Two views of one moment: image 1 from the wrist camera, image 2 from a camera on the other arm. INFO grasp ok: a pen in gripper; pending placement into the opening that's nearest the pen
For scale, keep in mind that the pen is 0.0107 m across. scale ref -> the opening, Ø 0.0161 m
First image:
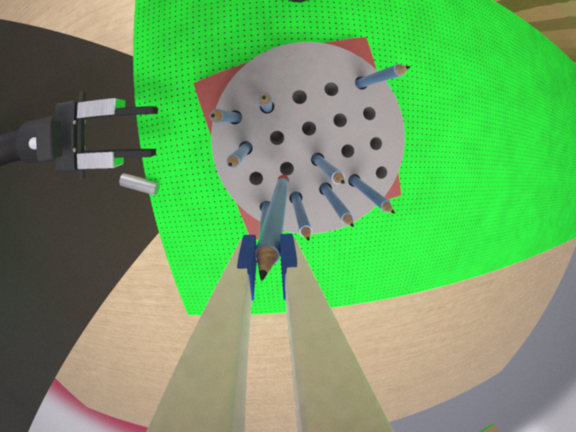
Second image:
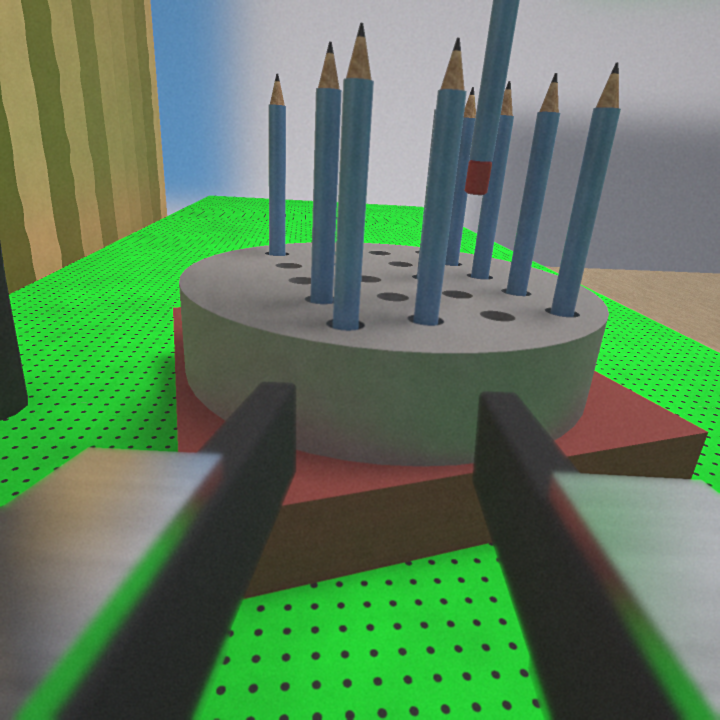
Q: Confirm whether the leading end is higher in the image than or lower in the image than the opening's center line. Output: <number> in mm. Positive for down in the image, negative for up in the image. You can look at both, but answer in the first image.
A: 0

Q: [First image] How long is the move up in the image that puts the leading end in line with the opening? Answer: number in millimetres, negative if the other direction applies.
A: 0

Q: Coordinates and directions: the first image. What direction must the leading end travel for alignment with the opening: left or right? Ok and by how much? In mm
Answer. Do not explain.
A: 6 mm right

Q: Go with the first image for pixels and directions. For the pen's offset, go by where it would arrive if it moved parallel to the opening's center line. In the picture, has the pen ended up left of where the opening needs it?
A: Yes

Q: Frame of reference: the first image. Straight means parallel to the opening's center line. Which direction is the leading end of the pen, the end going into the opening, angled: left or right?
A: right

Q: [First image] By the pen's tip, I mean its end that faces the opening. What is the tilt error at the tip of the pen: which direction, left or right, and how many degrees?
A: Right, 6°

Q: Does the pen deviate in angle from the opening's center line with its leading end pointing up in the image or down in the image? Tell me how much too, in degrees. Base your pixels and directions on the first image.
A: 0°
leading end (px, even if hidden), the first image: (283, 180)
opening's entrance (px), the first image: (286, 168)
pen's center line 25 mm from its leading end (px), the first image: (281, 187)
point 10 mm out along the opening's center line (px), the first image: (287, 170)
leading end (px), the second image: (475, 193)
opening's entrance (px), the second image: (457, 294)
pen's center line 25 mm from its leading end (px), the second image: (484, 136)
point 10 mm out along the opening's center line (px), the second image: (459, 275)
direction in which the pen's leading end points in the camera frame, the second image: [-0.06, 0.89, 0.46]
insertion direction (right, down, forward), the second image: [-0.06, 0.93, 0.37]
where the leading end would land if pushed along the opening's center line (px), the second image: (460, 297)
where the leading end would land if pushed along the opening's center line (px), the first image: (281, 169)

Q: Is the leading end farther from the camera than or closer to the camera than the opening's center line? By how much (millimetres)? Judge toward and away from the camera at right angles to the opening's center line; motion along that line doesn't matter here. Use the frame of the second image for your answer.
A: 6 mm closer

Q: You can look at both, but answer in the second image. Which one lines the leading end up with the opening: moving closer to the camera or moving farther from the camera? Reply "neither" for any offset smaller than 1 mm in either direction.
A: farther
